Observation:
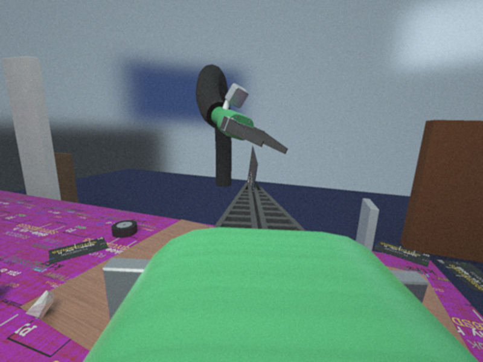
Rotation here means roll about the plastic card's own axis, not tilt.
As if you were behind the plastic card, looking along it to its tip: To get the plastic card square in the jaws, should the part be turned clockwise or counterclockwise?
counterclockwise

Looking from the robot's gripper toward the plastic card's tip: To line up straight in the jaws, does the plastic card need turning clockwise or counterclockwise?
counterclockwise

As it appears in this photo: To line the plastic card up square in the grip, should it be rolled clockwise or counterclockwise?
counterclockwise

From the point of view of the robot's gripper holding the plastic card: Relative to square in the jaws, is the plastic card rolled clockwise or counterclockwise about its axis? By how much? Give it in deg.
clockwise, 5°
